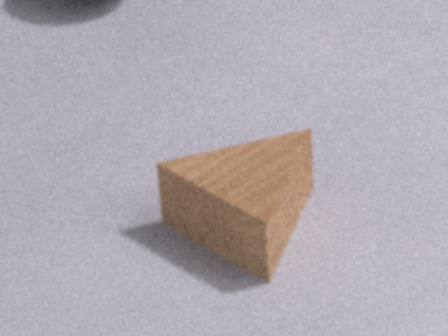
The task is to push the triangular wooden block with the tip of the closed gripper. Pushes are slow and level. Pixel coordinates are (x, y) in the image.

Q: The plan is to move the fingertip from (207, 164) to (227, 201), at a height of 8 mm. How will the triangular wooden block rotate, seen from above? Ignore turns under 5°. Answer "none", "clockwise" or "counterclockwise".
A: counterclockwise
